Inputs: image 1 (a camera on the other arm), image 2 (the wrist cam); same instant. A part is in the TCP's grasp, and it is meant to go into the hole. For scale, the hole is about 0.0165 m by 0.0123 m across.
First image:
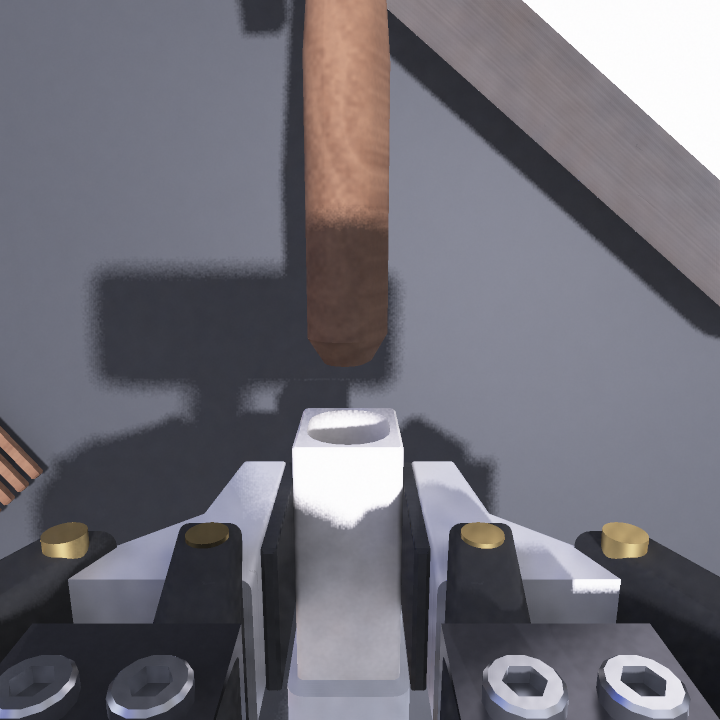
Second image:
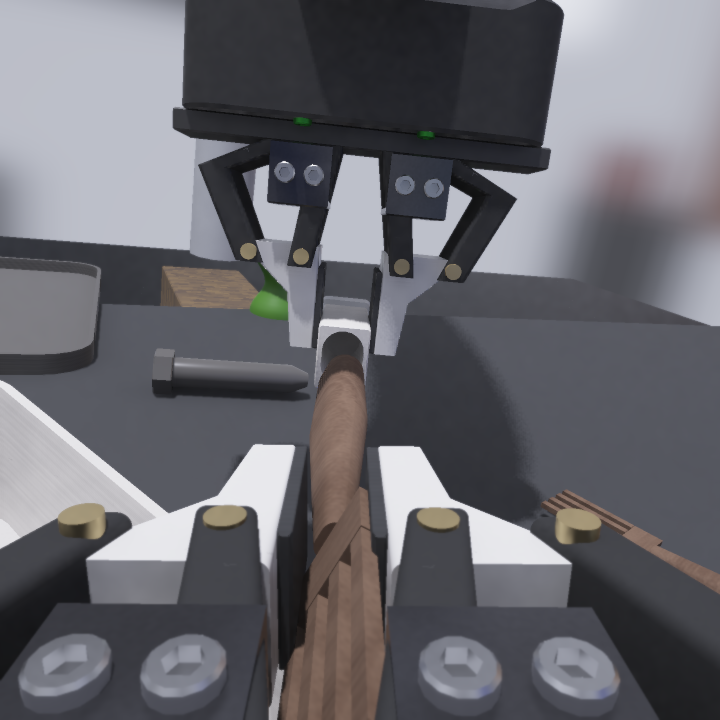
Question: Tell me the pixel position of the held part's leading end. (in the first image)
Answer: [348, 360]
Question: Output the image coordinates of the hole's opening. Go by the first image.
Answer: [348, 425]
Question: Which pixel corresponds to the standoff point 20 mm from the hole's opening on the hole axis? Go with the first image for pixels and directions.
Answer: [348, 293]
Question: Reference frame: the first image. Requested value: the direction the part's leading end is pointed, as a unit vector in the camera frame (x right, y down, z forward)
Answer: [0.00, 0.98, 0.21]
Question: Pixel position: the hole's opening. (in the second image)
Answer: [342, 358]
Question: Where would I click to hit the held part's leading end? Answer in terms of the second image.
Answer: [341, 374]
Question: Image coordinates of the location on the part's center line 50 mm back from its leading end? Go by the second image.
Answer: [337, 446]
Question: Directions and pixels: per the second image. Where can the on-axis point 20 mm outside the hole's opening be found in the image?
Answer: [341, 378]
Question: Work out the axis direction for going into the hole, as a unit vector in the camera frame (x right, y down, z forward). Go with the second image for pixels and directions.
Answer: [-0.01, -0.25, 0.97]
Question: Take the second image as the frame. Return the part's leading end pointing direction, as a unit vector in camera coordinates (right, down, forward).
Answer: [-0.01, -0.25, 0.97]
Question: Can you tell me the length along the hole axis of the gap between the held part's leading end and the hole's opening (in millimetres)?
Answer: 10 mm
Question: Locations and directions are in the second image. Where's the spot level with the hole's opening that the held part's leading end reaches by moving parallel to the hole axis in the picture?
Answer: [341, 365]
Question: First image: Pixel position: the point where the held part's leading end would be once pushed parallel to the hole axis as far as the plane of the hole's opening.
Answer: [348, 421]
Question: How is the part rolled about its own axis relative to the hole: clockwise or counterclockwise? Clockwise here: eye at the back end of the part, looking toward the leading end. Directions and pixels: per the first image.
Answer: clockwise
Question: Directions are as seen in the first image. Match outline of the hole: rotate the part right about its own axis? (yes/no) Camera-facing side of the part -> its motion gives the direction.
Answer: yes
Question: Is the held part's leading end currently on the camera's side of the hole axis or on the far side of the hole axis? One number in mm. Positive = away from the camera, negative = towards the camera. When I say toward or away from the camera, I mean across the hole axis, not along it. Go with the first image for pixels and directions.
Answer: 2
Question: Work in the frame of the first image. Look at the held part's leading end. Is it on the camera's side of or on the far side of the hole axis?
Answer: far side
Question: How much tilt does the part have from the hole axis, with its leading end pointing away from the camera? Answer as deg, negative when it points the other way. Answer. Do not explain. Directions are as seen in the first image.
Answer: 0
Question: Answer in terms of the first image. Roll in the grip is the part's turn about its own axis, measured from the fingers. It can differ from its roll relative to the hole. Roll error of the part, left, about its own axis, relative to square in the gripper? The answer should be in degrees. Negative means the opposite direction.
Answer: 29
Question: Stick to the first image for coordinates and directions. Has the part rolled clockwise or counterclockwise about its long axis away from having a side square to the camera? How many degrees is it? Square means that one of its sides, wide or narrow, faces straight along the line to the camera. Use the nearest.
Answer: clockwise, 25°
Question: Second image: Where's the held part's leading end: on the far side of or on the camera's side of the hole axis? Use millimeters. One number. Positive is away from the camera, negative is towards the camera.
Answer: 2
